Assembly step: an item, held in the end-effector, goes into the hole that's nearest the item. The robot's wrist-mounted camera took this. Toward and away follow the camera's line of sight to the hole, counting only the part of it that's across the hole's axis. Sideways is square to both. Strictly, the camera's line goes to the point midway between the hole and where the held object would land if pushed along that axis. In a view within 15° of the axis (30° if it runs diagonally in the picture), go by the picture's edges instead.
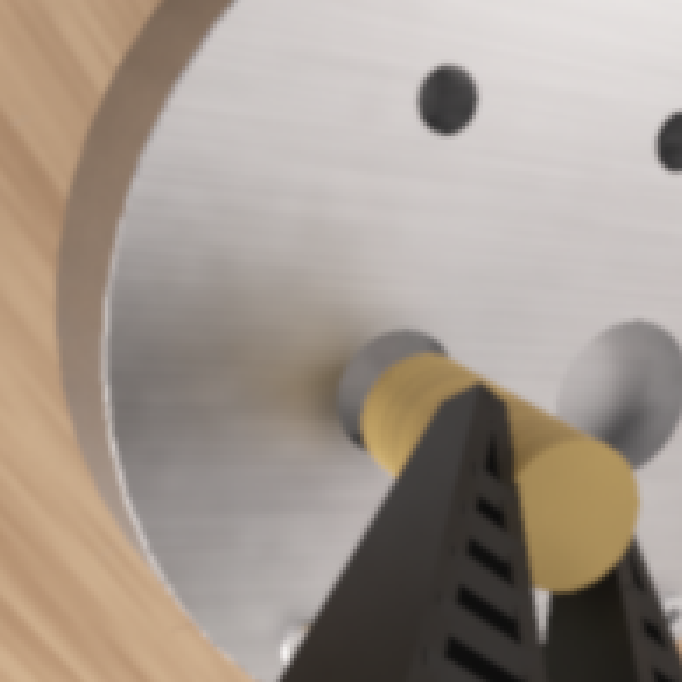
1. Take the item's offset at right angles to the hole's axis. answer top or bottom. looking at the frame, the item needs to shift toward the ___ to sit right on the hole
top
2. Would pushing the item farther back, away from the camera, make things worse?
Yes
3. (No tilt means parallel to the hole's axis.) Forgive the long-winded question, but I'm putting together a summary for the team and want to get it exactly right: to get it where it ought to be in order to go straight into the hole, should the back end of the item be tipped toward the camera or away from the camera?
Away
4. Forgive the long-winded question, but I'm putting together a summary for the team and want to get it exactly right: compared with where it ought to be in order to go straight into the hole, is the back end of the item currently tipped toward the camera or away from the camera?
Toward
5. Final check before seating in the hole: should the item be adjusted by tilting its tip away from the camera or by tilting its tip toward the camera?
It should be adjusted by tilting its tip 7° toward the camera.
